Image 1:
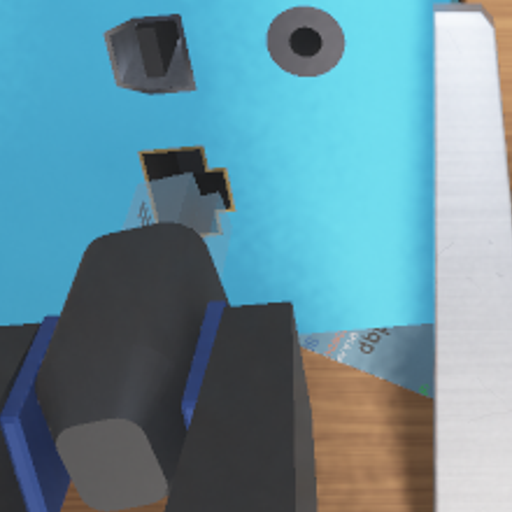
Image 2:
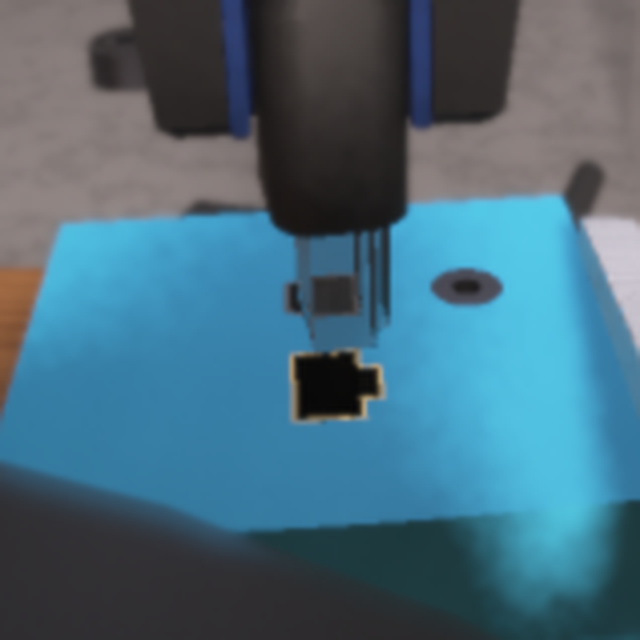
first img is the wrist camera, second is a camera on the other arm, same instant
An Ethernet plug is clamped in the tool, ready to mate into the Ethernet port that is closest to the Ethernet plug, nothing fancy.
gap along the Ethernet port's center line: 7.4 mm
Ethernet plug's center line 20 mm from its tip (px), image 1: (153, 318)
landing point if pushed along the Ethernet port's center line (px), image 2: (339, 378)
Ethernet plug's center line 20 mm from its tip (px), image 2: (329, 154)
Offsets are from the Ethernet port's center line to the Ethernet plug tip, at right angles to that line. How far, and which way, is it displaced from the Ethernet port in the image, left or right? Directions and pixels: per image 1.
0.8 mm right
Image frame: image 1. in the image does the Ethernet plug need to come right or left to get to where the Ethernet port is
left
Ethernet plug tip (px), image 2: (336, 323)
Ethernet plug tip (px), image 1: (181, 218)
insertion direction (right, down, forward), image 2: [0.01, 0.88, 0.47]
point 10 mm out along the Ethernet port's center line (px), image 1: (168, 239)
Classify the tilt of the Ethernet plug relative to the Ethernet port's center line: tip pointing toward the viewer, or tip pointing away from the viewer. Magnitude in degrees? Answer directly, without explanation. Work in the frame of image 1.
away, 1.3°
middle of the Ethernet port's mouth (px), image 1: (181, 193)
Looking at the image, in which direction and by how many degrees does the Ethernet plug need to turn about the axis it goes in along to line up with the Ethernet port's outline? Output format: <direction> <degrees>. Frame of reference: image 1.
clockwise 7.7
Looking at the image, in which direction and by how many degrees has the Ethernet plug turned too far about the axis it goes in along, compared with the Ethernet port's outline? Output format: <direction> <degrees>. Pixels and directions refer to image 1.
counterclockwise 7.7
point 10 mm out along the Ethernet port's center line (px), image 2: (322, 309)
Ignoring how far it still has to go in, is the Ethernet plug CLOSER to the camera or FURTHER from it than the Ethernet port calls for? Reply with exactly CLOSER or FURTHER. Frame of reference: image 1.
CLOSER
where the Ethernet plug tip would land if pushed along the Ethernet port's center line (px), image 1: (190, 185)
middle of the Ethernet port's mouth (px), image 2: (327, 384)
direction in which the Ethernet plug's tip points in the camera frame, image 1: [-0.03, -0.51, 0.86]
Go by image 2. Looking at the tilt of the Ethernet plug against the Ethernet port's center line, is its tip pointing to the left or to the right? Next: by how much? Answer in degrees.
left, 0.5°
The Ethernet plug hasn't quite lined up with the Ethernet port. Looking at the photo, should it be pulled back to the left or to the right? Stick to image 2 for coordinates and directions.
It should be pulled back to the left.
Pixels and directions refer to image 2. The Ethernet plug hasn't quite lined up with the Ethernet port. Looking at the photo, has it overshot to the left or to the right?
It has overshot to the right.
